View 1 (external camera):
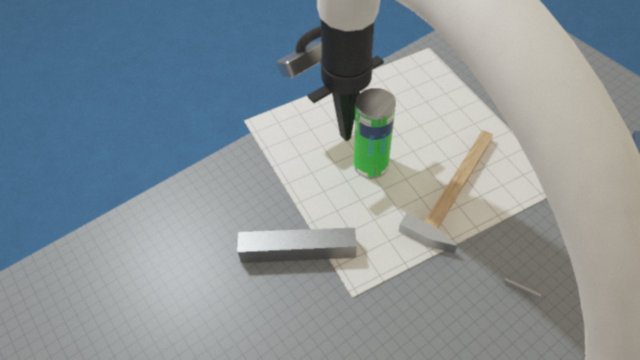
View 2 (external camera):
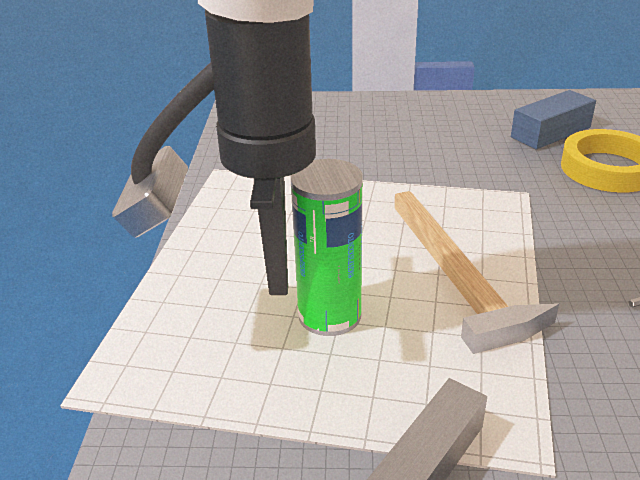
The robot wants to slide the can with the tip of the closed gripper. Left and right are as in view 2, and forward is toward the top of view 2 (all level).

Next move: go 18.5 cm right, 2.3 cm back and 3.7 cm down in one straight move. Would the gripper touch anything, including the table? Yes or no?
Yes
